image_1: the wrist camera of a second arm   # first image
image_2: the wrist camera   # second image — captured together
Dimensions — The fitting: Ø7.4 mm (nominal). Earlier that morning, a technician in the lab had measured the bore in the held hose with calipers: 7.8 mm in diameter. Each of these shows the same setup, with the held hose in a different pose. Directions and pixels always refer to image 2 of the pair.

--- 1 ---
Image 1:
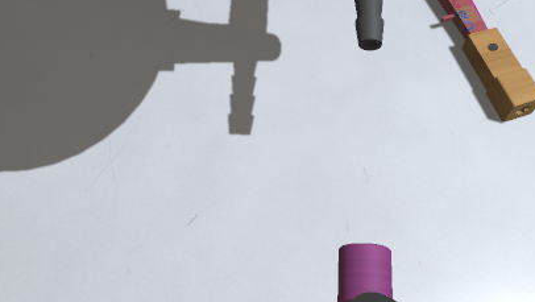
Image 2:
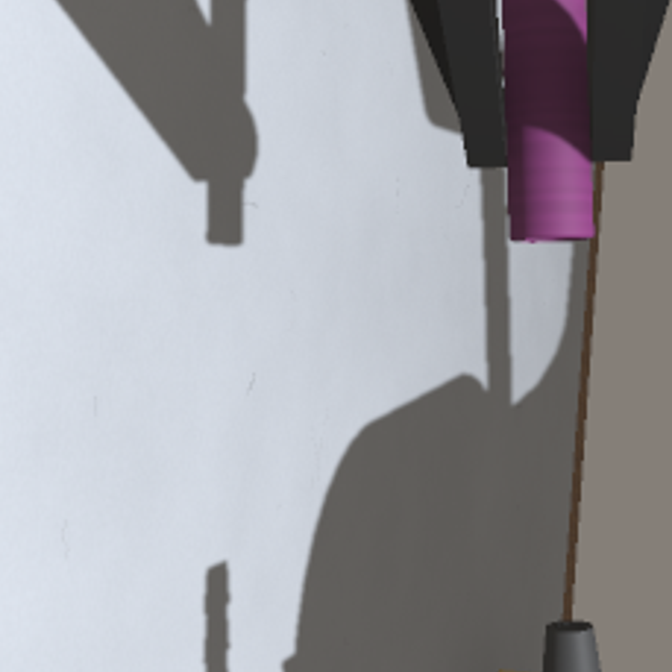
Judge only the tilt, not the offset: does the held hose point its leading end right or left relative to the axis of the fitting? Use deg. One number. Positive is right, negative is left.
-0.8
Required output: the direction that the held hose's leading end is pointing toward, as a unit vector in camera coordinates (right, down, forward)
[0.03, 1.00, -0.05]
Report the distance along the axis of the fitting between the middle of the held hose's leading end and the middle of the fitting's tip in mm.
47.1 mm

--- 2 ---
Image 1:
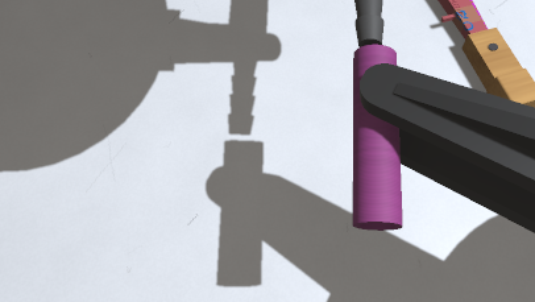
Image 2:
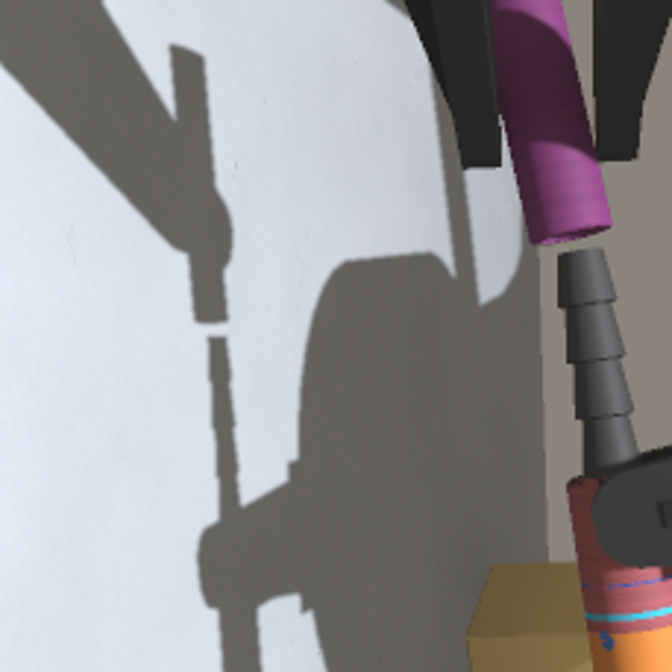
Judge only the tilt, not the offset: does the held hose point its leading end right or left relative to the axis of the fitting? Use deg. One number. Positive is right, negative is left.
4.2
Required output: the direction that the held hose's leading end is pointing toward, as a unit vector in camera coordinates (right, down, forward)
[0.21, 0.97, -0.12]
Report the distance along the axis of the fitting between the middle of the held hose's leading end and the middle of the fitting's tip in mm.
2.0 mm
